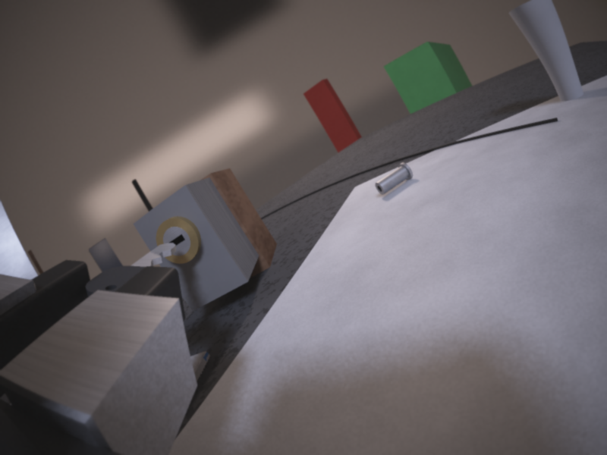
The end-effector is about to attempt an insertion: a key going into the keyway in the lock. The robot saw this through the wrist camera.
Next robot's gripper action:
Turn the key 31° counterclockwise, as seen from its back end. Then slide it straight in.
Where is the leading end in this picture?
(171, 245)
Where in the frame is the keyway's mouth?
(176, 241)
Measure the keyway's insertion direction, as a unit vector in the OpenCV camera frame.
[0.00, -0.25, 0.97]
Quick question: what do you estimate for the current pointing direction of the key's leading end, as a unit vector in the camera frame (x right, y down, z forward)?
[0.00, -0.25, 0.97]
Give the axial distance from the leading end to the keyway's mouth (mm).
6.3
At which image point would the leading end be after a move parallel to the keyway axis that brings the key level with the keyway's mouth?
(176, 241)
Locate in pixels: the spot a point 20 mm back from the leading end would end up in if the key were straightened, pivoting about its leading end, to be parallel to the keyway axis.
(151, 260)
